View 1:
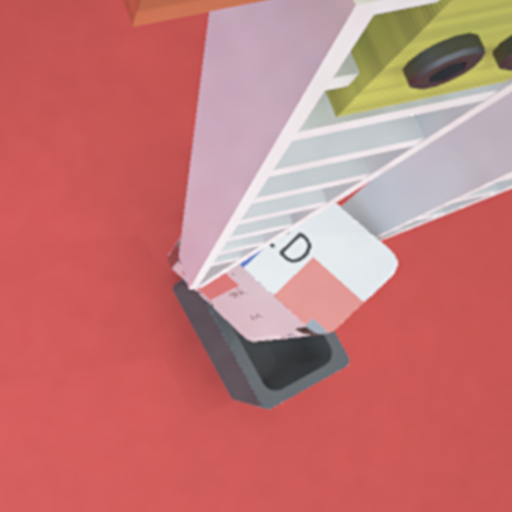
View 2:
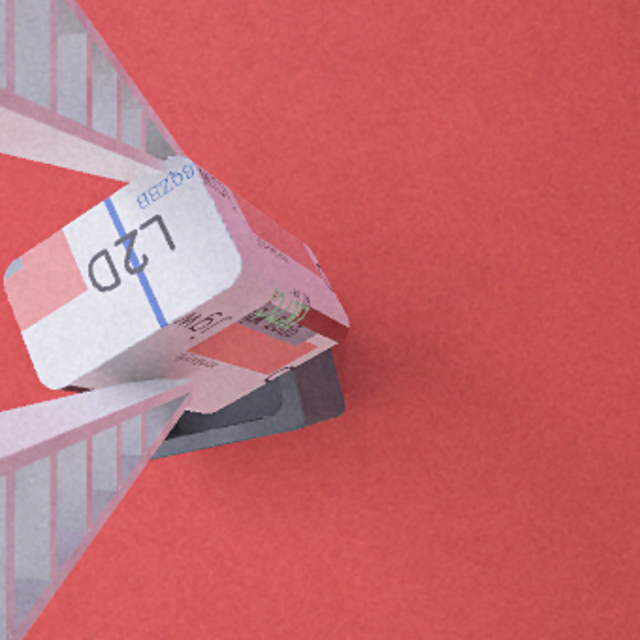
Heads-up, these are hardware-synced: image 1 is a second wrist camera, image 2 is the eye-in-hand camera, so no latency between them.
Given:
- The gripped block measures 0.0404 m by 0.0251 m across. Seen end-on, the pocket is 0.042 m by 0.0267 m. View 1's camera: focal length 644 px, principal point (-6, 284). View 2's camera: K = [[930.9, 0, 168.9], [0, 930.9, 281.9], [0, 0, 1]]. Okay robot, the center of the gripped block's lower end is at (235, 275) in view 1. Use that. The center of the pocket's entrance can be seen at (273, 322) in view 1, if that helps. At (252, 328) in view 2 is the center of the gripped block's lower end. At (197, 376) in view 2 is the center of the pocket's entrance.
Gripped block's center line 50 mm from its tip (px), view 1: (276, 250)
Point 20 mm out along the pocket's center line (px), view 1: (303, 322)
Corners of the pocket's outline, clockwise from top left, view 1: (209, 286), (277, 249), (337, 358), (269, 396)
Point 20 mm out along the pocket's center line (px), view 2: (153, 383)
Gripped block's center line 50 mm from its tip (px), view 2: (154, 288)
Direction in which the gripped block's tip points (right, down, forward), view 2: [0.43, 0.19, 0.88]
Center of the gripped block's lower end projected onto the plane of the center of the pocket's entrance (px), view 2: (267, 327)
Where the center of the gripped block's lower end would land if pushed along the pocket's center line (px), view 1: (225, 276)
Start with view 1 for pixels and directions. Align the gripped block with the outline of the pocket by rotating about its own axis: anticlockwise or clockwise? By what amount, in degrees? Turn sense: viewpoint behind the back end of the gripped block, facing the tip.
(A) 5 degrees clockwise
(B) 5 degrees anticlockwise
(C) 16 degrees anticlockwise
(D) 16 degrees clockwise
D
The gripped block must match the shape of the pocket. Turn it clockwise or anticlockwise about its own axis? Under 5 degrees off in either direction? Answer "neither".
Clockwise
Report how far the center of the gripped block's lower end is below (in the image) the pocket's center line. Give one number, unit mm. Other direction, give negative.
-16.9
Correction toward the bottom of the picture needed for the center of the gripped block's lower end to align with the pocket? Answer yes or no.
Yes
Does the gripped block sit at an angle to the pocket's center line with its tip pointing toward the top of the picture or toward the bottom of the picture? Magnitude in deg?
Down, 4 degrees
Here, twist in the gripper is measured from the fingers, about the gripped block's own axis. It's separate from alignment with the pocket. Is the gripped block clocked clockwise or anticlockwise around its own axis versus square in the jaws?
Anticlockwise
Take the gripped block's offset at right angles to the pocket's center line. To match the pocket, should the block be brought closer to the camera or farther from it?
Farther
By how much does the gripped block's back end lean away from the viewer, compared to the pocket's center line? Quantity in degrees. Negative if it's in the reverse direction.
-11
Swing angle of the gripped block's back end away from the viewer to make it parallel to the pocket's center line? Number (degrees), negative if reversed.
11
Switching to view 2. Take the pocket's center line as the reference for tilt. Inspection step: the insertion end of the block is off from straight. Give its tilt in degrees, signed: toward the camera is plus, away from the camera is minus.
-7°
